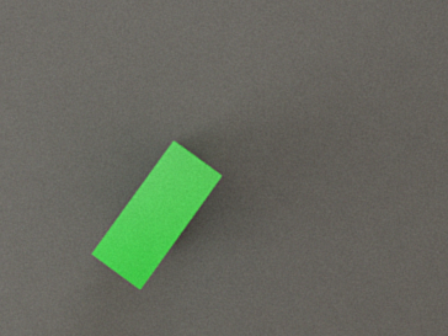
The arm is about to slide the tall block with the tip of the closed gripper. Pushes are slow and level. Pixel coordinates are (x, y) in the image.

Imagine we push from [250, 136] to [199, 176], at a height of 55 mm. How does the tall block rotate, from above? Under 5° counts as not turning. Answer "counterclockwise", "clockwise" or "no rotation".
no rotation

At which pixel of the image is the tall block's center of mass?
[160, 204]
